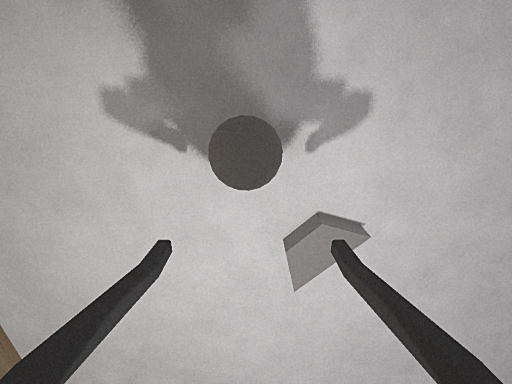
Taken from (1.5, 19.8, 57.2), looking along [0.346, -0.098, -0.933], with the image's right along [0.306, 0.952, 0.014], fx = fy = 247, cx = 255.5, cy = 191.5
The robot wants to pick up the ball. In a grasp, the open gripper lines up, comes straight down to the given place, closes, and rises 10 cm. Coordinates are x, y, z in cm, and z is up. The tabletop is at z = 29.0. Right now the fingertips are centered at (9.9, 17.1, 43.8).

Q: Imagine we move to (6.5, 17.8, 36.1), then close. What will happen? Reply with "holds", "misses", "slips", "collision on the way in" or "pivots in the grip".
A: slips

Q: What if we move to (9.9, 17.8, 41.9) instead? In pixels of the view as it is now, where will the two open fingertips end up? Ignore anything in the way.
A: (189, 228) and (333, 228)

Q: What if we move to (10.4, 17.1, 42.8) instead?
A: (179, 243) and (327, 243)

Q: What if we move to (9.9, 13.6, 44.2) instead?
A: (120, 264) and (279, 264)

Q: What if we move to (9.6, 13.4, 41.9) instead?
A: (131, 241) and (272, 241)

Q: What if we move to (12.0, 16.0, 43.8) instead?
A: (169, 275) and (321, 275)

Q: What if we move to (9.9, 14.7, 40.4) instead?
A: (157, 229) and (288, 229)

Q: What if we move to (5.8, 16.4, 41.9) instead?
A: (145, 180) and (300, 181)
